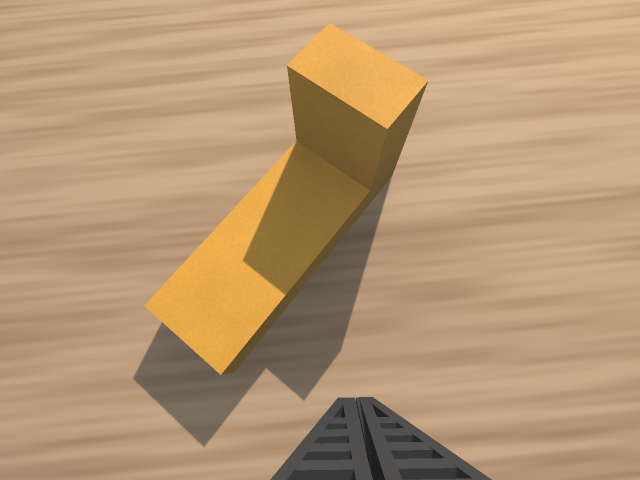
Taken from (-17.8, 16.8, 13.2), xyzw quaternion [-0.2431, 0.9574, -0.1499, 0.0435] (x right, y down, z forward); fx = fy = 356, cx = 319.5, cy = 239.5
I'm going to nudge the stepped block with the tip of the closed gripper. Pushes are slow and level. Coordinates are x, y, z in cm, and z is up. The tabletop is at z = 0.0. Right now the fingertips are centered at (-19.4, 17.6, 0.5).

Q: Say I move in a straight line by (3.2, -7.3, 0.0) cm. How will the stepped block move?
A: It slides, and turns counterclockwise by about 10° (seen from above).

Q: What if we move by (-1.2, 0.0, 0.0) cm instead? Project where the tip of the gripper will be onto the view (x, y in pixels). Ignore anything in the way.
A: (387, 423)
